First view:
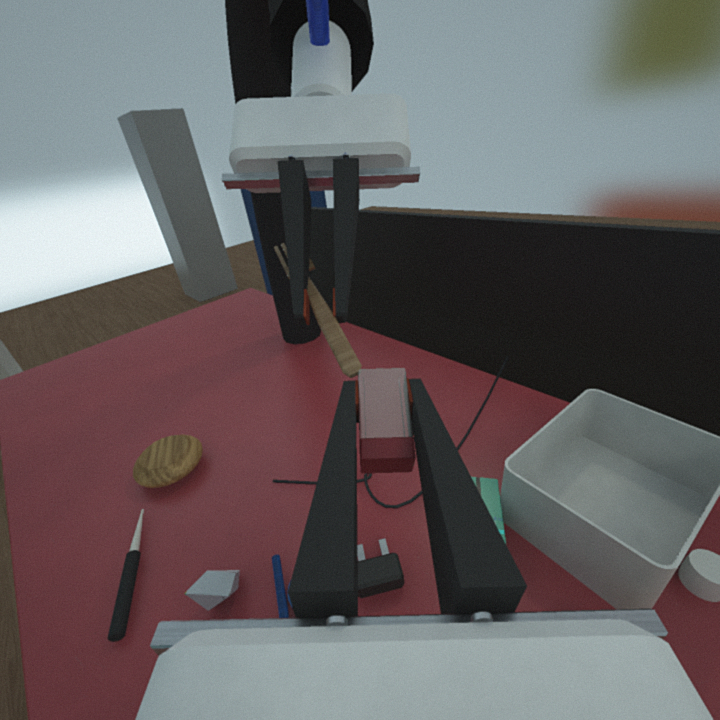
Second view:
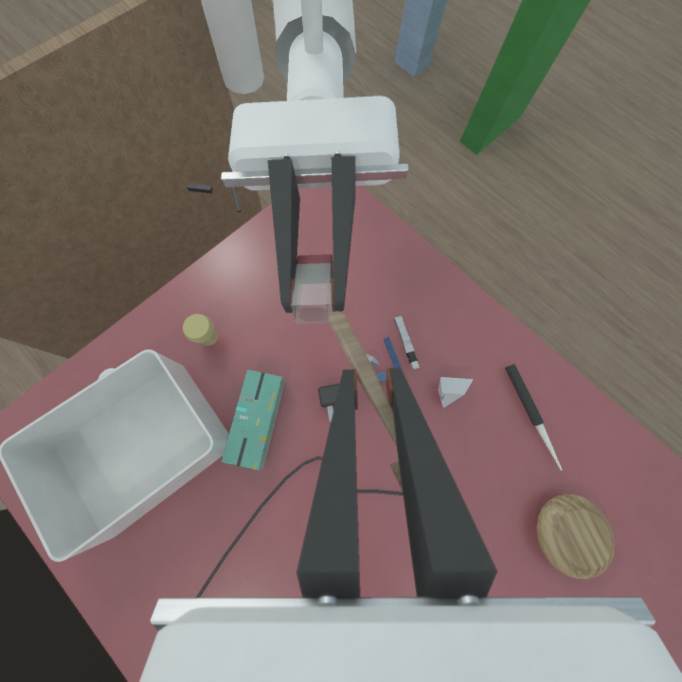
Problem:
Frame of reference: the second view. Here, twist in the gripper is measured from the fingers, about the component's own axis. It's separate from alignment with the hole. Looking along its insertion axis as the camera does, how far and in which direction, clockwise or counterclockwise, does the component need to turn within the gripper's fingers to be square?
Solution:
It needs to turn 9.2° counterclockwise in the fingers.
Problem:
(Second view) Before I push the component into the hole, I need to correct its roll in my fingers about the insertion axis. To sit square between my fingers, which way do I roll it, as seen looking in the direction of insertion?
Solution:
Counterclockwise
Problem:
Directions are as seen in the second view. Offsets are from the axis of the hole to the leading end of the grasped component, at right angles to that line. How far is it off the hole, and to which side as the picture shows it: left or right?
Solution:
12.8 mm to the right
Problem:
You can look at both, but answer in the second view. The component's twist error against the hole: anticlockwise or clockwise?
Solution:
The twist error is clockwise.
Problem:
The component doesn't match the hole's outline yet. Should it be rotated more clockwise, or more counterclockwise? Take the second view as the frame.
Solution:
It should be rotated more counterclockwise.
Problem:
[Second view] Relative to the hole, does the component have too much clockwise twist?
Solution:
Yes.
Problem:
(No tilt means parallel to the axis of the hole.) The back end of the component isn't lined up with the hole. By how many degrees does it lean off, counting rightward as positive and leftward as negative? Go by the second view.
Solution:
+22.1°
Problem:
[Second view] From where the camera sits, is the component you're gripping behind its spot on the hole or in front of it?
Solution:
In front
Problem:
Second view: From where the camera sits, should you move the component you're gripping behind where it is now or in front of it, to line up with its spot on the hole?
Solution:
Behind
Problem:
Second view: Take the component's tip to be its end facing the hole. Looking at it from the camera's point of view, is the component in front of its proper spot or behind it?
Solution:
front
